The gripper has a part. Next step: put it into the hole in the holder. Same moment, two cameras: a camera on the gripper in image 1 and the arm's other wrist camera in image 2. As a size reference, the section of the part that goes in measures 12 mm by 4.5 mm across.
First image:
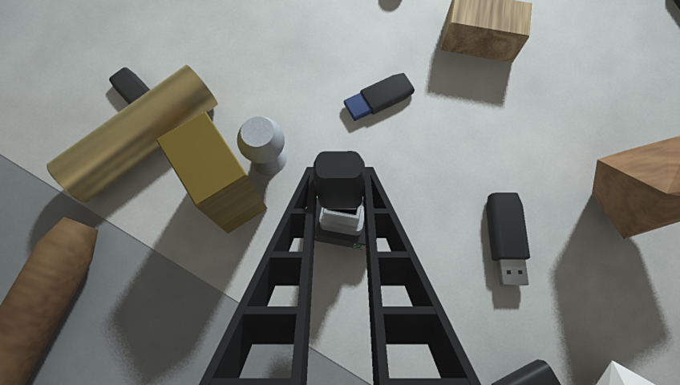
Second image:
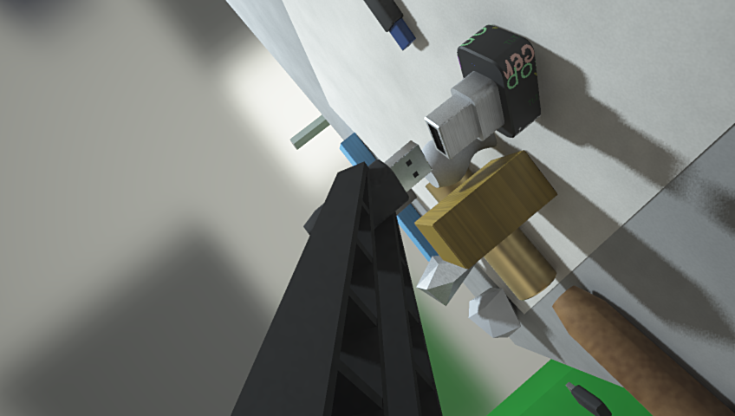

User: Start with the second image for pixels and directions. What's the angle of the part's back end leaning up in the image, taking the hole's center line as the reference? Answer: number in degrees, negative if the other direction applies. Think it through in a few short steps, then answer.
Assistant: Tip at (422, 155)
20 mm back along its center line: (375, 194)
If it were straight, that would be at (374, 193)
The difference has a component of 1.6 px down in the image
At about 3.13 px/mm, that's 1.6 / 3.13 = 0.5 mm
Its back end leans asin(0.5 / 20) = 1° that way, so its tip points up in the image
So: -1
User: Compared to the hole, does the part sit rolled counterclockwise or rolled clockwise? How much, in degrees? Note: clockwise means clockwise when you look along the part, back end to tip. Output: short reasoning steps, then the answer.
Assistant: Across its tip, its midline runs from (414, 141) to (429, 168)
Matched to the hole, that would run from (416, 142) to (427, 166)
So it's rolled about 11° counterclockwise
So: 11 degrees counterclockwise
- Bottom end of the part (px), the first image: (341, 204)
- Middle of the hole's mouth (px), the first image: (342, 207)
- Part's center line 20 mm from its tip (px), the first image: (340, 188)
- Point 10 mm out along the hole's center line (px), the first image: (342, 200)
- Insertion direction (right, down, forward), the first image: [0.00, 0.31, 0.95]
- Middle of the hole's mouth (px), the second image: (437, 139)
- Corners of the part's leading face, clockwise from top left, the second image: (410, 139), (418, 143), (432, 170), (425, 165)
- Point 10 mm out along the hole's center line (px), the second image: (413, 158)
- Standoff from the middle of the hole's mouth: 7.3 mm
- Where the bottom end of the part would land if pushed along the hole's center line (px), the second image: (439, 141)
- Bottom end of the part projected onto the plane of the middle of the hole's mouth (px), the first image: (341, 209)
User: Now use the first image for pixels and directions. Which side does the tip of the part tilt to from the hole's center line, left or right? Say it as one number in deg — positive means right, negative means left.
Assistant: +1
